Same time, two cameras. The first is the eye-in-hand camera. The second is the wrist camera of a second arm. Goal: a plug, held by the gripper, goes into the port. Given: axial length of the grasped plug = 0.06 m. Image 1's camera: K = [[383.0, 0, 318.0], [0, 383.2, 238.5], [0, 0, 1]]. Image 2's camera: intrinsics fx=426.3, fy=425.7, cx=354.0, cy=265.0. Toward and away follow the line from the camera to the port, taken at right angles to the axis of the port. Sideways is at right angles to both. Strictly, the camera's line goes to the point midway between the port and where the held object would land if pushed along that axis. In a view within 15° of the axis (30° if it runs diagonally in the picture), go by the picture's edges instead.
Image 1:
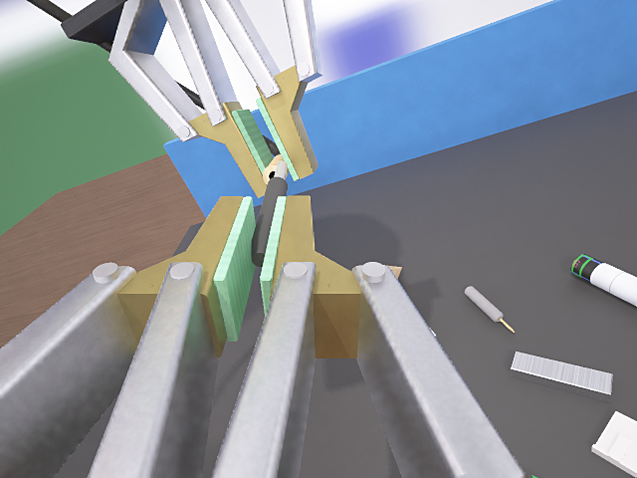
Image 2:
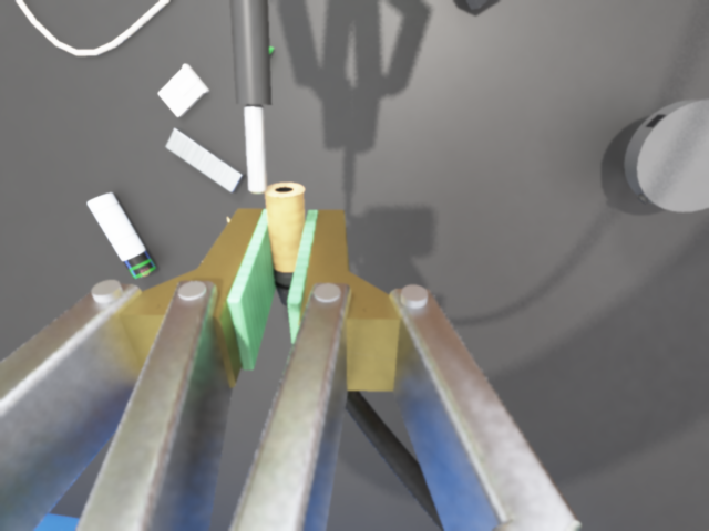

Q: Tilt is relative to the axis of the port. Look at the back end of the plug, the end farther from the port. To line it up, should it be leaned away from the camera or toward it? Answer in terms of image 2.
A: Toward it
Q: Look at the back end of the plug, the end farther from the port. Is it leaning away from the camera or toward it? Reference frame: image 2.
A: Away
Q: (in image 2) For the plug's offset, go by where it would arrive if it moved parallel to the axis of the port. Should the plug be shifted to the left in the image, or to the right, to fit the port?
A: It should be shifted to the right.
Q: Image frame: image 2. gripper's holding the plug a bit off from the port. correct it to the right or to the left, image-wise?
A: to the right
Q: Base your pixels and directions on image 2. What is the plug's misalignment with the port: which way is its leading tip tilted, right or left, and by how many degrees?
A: Left, 3.2 degrees
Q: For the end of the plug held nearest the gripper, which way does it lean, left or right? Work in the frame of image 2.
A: right
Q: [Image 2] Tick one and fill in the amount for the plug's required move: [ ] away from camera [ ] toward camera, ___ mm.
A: Away from camera, 1.6 mm
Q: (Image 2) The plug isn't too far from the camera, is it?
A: No, it isn't.
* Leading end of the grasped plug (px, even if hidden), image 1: (282, 165)
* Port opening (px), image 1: (274, 176)
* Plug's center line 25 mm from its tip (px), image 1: (275, 195)
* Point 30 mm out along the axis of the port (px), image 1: (258, 202)
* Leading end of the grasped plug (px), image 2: (258, 192)
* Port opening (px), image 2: (284, 189)
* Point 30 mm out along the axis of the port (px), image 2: (272, 38)
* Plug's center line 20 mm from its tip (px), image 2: (253, 93)
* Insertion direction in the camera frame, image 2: [-0.01, 0.87, 0.50]
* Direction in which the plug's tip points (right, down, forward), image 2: [-0.03, 0.94, 0.35]
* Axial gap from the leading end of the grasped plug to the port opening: 0.4 mm
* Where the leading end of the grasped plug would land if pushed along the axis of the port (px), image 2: (258, 193)
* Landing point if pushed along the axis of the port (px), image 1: (282, 164)
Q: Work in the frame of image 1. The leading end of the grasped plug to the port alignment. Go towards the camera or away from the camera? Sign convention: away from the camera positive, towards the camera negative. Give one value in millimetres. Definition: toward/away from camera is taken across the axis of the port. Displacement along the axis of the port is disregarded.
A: 5.9
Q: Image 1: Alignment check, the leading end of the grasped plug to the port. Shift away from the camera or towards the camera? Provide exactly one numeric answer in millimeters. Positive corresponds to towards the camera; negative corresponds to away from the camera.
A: -5.9
